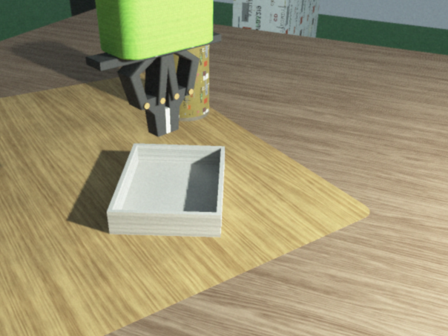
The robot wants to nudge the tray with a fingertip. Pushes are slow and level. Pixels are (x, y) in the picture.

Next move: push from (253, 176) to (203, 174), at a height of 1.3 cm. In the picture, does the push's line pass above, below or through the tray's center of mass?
Above it

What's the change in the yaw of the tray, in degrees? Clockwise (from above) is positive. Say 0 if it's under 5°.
-12
